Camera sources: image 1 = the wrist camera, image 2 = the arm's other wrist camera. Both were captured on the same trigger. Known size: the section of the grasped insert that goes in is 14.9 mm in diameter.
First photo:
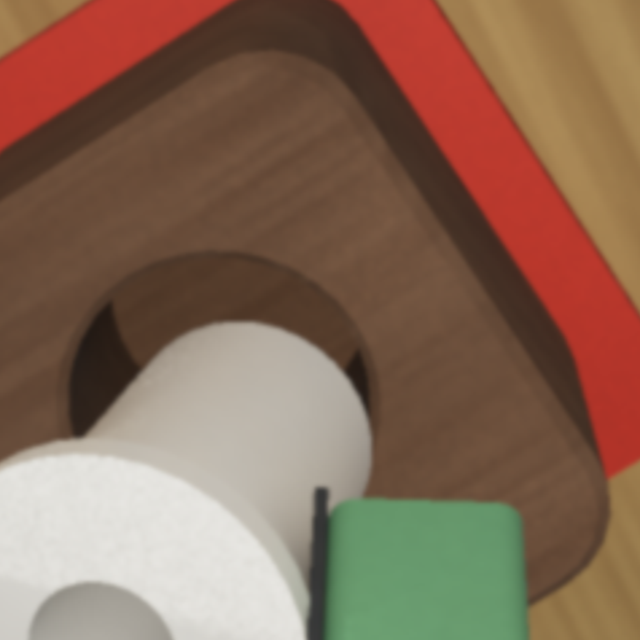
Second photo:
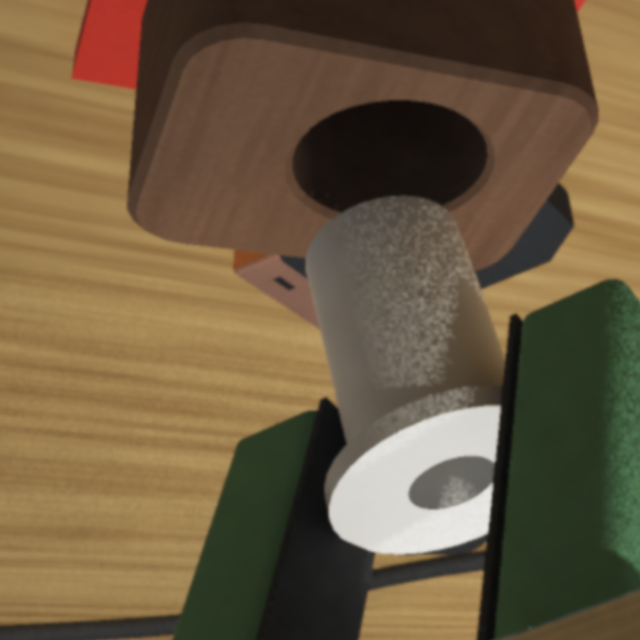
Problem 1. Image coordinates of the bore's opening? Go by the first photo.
[218, 406]

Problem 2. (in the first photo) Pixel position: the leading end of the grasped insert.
[248, 441]

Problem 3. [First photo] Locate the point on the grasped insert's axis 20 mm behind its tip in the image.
[142, 595]

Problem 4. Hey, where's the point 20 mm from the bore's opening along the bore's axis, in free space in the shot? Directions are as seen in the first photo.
[191, 540]

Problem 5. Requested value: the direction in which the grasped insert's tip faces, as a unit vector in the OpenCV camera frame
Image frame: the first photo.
[0.20, -0.23, 0.95]

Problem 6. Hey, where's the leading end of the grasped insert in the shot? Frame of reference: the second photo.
[383, 251]

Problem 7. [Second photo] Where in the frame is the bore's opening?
[391, 167]

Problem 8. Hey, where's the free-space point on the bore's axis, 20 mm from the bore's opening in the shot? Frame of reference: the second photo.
[406, 345]

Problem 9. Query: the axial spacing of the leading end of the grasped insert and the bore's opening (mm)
8 mm

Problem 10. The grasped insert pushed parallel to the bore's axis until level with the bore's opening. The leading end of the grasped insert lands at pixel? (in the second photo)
[378, 181]

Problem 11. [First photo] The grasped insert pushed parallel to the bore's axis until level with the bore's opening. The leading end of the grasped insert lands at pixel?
[256, 391]

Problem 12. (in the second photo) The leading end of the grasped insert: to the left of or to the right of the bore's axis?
Left

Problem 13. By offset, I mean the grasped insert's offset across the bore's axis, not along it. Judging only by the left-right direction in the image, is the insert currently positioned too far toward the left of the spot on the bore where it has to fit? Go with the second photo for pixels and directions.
Yes

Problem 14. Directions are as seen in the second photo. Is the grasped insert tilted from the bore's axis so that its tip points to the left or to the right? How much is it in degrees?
Left, 9°

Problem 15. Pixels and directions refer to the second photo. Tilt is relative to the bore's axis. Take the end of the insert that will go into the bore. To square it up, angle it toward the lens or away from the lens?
Toward the lens

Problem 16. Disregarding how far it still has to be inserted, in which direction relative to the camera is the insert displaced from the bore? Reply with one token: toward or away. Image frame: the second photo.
away

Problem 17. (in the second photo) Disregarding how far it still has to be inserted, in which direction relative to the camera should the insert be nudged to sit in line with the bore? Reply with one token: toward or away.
toward
